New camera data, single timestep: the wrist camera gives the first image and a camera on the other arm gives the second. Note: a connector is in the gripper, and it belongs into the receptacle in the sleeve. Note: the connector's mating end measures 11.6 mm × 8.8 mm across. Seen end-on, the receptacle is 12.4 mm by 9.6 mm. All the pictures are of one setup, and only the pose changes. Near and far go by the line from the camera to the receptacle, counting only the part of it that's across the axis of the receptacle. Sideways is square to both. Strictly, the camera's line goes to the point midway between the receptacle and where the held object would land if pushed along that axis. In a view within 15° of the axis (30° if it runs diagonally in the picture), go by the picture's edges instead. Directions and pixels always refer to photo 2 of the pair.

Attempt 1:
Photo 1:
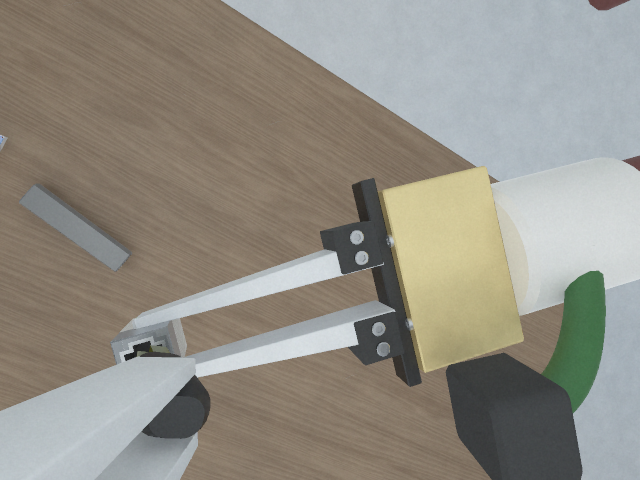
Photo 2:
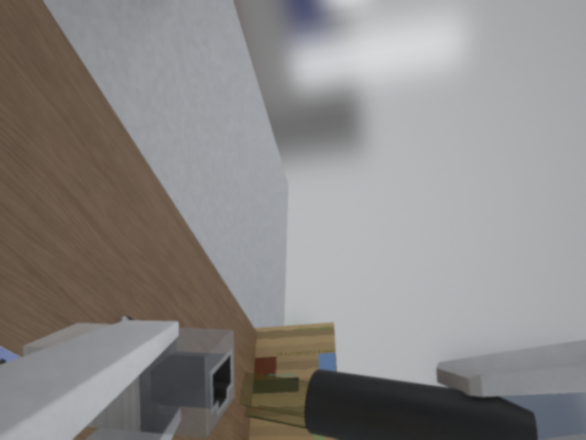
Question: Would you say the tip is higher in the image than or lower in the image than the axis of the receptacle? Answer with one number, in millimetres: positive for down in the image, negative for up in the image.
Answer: +1.7

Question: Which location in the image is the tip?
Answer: (253, 389)

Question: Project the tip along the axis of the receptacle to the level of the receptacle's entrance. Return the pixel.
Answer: (216, 386)

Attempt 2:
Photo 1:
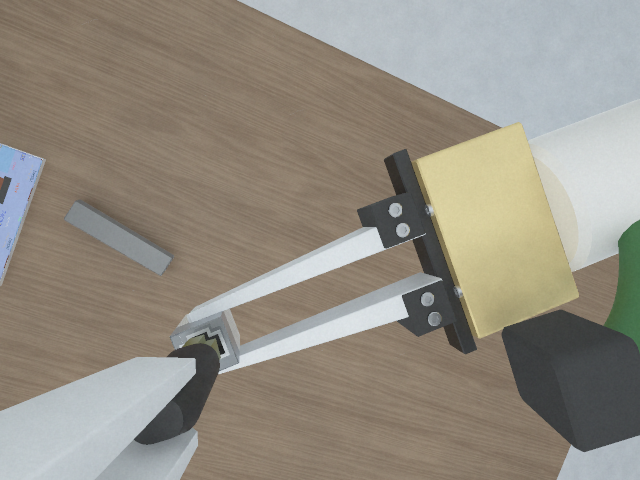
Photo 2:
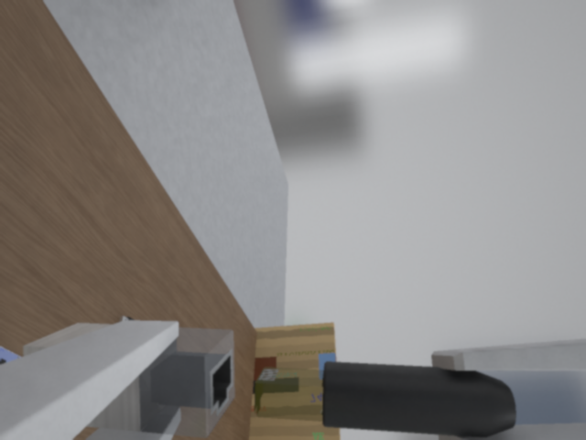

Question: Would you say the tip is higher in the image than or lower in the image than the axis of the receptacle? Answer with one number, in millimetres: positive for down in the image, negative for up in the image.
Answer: +1.5

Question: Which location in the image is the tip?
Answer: (259, 388)

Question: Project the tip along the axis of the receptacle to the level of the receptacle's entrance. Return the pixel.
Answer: (222, 386)

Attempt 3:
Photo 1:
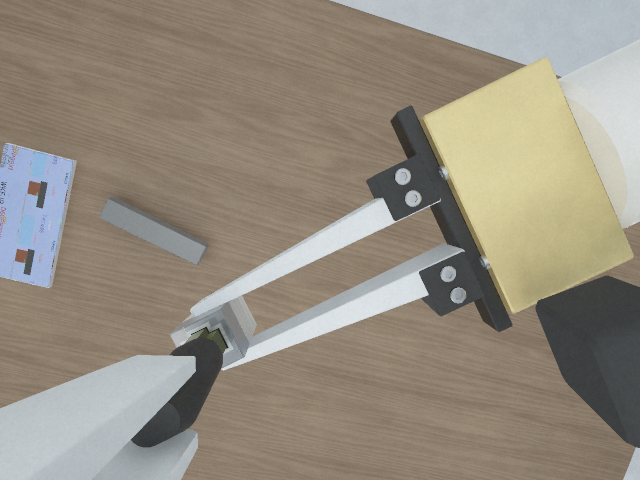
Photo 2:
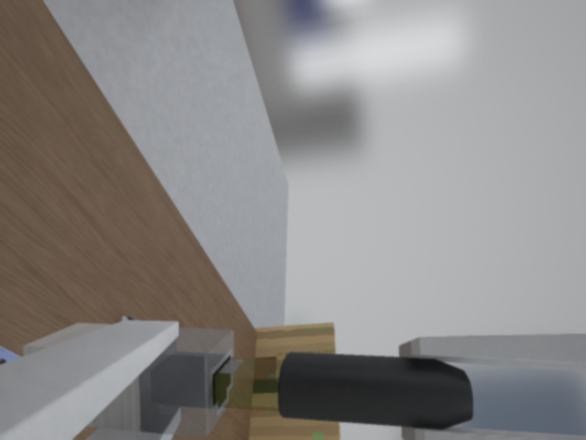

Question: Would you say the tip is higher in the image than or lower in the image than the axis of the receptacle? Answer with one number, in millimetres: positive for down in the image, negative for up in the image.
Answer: +0.1

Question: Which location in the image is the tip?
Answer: (223, 379)

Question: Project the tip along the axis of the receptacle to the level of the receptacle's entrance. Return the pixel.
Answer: (222, 379)
